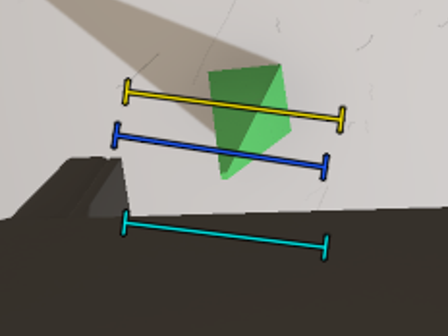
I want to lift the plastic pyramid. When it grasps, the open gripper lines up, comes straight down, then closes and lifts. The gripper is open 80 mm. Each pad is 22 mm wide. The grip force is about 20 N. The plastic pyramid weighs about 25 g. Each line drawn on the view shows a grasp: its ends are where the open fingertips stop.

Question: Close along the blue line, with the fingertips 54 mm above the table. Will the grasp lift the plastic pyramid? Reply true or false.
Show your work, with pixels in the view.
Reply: Open fingertips: (115, 135) and (324, 167)
Way in: clear.
The fingers overlap it by 17 mm from their tips.
Width at the pads: 11 mm
Once gripped, the pads press on it about 10° from head-on.
Weight: about 25 g
Center of mass: (244, 118), 0 mm horizontally from the middle of where it's gripped
The pads can hold that.
Answer: true
